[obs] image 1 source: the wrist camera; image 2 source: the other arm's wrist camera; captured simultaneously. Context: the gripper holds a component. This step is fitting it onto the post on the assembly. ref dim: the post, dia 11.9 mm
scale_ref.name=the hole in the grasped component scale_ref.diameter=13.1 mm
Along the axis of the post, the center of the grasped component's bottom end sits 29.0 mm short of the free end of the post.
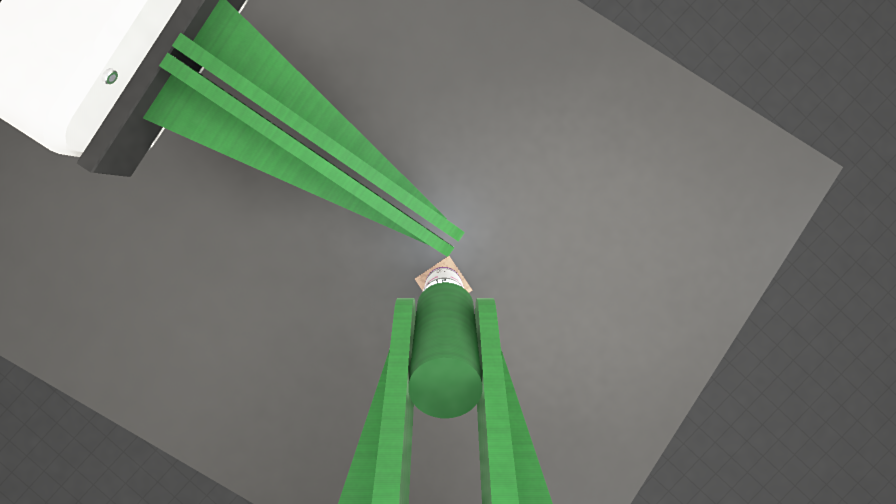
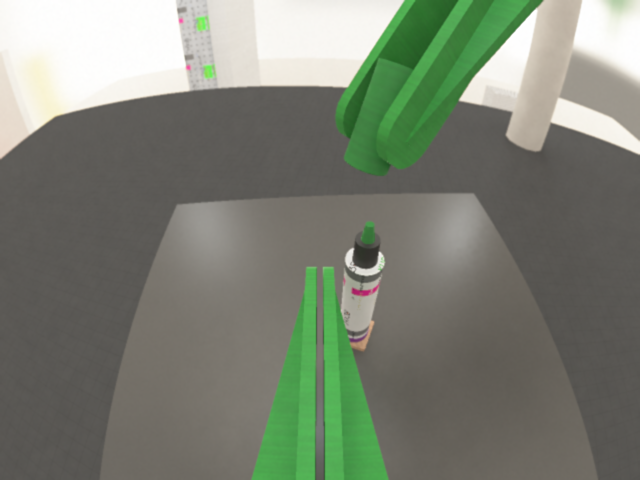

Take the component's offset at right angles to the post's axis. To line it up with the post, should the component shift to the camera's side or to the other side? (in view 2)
the other side
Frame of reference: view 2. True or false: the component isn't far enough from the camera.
True
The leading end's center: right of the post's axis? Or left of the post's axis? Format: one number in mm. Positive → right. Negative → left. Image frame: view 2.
-4
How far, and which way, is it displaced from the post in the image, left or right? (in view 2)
4 mm left
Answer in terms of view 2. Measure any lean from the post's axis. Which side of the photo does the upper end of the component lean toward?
The right.
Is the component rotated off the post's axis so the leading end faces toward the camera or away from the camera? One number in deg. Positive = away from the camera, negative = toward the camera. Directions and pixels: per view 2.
-15
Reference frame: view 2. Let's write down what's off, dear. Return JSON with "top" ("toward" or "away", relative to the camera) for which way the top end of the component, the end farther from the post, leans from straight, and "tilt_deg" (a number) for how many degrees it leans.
{"top": "away", "tilt_deg": 15}
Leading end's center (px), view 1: [445, 307]
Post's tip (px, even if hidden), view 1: [444, 311]
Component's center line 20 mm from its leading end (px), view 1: [445, 349]
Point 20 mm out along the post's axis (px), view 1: [445, 322]
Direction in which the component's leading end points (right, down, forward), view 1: [0.00, -0.39, 0.92]
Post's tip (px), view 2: [370, 224]
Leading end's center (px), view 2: [365, 165]
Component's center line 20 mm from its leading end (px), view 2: [386, 109]
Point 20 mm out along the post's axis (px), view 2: [375, 182]
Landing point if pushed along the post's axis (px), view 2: [359, 229]
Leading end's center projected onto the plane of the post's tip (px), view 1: [444, 294]
